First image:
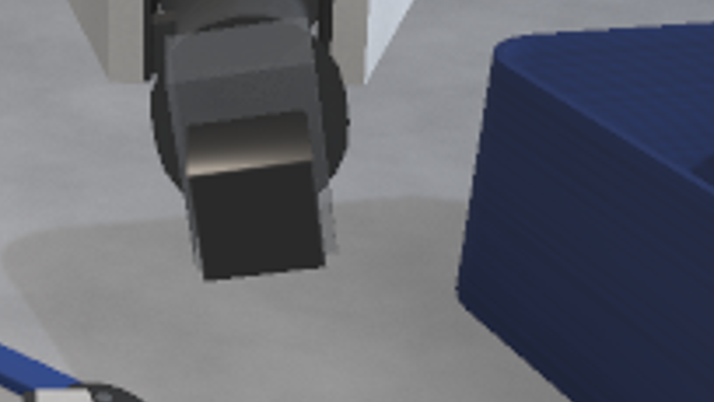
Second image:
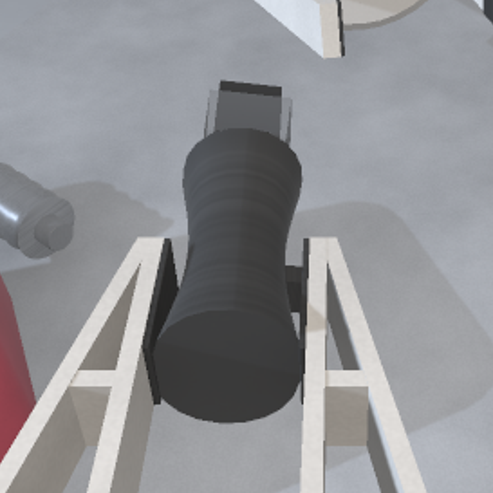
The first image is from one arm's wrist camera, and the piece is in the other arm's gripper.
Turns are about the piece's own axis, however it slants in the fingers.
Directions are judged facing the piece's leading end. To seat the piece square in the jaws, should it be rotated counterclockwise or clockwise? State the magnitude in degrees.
Clockwise, 9°
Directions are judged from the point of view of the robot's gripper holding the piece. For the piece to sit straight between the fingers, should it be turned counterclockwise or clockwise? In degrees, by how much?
Counterclockwise, 9°
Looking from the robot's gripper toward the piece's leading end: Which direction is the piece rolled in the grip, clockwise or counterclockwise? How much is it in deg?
Clockwise, 9°
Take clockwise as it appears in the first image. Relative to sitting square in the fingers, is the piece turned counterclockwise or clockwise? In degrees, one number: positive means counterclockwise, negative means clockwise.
9
